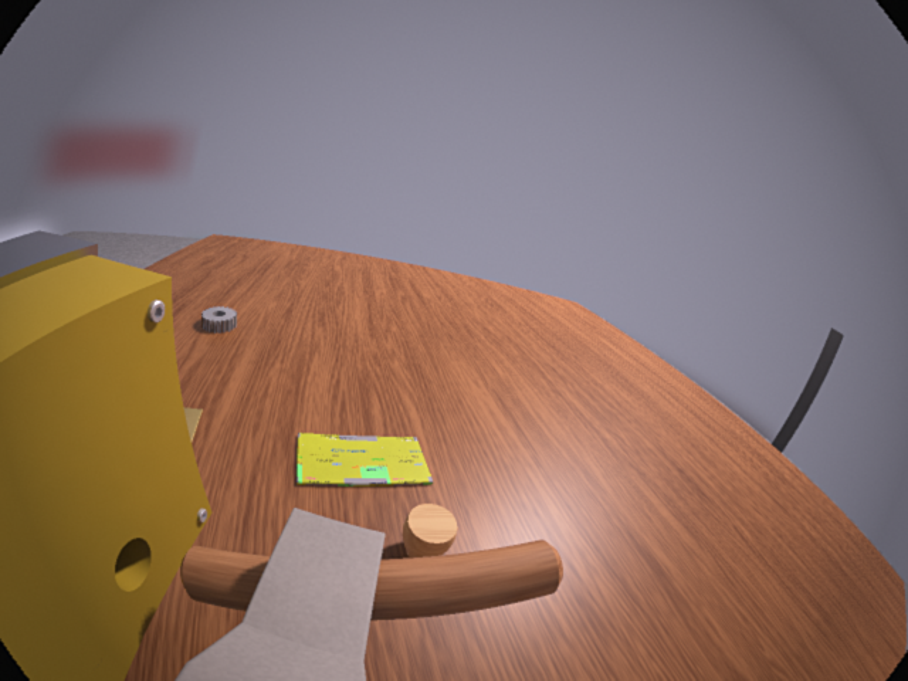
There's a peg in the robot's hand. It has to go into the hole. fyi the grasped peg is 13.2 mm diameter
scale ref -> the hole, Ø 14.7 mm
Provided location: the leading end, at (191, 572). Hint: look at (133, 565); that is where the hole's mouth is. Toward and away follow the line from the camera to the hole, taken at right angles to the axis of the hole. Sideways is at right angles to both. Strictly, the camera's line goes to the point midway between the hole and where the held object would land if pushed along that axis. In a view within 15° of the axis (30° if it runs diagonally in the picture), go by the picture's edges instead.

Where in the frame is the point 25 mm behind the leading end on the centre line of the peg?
(290, 587)
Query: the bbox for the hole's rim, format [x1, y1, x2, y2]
[114, 537, 151, 591]
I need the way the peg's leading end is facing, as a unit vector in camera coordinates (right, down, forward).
[-0.98, 0.01, -0.20]
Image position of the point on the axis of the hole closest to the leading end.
(180, 594)
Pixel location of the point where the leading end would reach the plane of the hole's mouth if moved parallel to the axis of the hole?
(145, 544)
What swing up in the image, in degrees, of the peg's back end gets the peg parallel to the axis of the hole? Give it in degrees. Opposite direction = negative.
-14
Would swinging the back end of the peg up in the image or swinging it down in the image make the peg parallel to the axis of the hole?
Down
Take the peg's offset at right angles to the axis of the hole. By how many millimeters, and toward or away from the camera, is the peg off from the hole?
1 mm away from the camera.
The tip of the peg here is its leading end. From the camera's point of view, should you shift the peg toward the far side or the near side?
The near side
